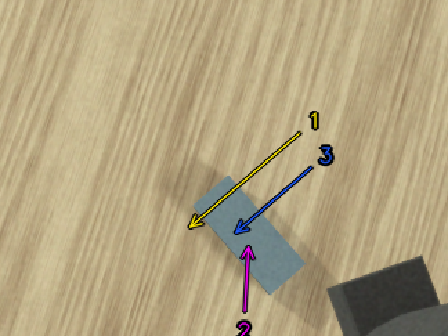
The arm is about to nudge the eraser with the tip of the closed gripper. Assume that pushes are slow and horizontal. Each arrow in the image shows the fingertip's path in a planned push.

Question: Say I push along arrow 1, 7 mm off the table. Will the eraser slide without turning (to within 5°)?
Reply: No
